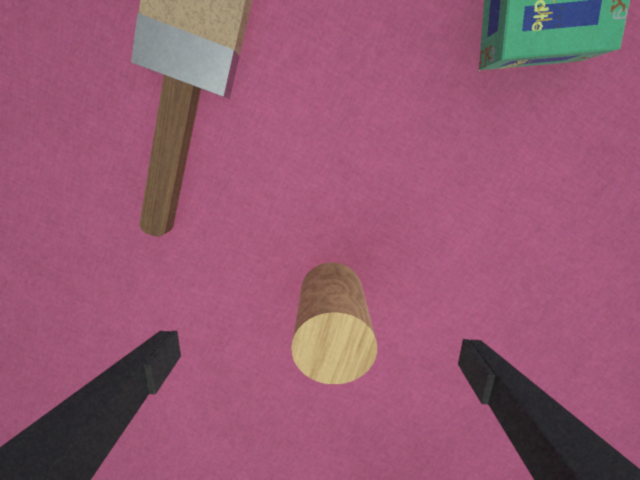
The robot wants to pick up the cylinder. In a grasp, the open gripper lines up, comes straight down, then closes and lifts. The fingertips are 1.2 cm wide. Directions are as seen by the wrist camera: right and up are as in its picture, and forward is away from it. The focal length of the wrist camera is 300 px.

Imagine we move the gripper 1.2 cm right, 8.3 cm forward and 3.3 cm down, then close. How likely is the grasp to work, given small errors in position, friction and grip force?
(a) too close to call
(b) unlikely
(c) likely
a

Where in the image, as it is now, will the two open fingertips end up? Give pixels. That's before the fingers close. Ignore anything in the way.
(257, 349) and (418, 354)
